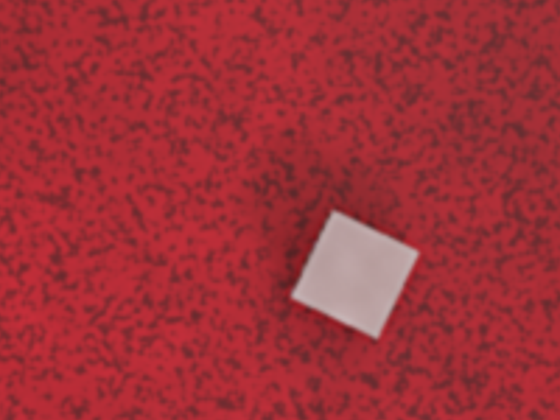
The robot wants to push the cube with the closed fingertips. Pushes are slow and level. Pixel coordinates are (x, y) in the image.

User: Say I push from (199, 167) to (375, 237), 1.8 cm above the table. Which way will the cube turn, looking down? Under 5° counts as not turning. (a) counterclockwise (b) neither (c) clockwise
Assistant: c

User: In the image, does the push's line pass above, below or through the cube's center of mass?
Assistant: Above it

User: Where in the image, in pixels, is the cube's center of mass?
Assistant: (351, 274)

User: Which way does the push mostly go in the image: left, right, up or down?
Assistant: right
